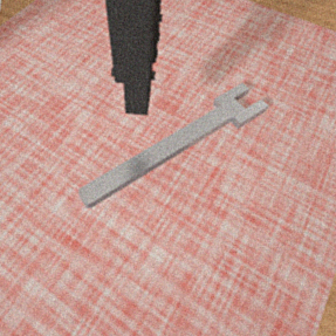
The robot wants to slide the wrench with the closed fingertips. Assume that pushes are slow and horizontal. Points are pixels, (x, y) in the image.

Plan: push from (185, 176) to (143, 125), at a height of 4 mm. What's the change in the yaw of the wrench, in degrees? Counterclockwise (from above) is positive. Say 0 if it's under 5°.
-33
